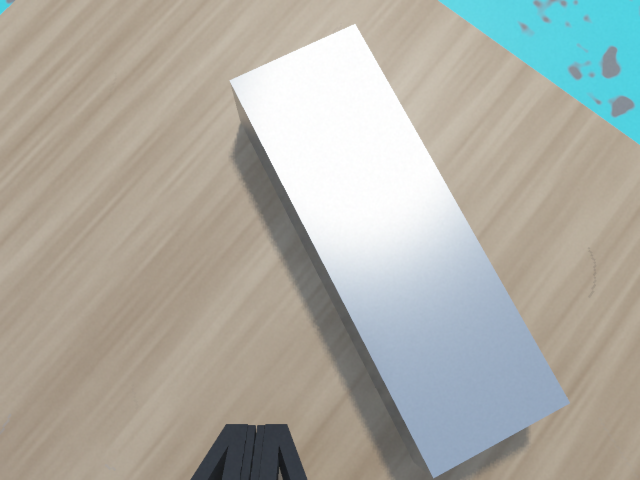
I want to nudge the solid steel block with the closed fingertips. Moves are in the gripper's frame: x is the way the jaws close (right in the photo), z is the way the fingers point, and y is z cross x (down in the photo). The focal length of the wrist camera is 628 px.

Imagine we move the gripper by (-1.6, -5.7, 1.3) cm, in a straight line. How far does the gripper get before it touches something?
All the way

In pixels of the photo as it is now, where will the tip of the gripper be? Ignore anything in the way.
(171, 133)
